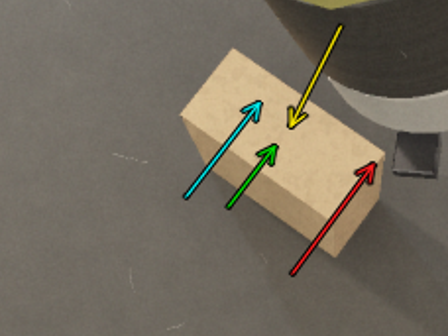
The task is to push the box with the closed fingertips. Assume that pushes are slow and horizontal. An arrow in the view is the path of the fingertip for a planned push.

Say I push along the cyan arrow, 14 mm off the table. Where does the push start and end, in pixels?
From [186, 196] to [259, 103]

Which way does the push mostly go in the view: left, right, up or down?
up

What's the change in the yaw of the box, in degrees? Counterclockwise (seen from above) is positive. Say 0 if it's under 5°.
-50
